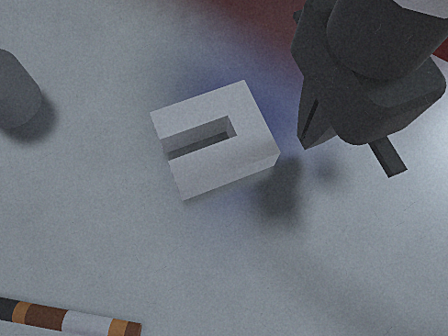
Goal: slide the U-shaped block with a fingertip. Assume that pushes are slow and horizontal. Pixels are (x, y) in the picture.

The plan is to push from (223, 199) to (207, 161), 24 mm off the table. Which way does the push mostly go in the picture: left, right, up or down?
up

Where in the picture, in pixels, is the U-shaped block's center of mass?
(216, 138)

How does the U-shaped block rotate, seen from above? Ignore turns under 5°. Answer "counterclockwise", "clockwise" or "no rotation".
clockwise
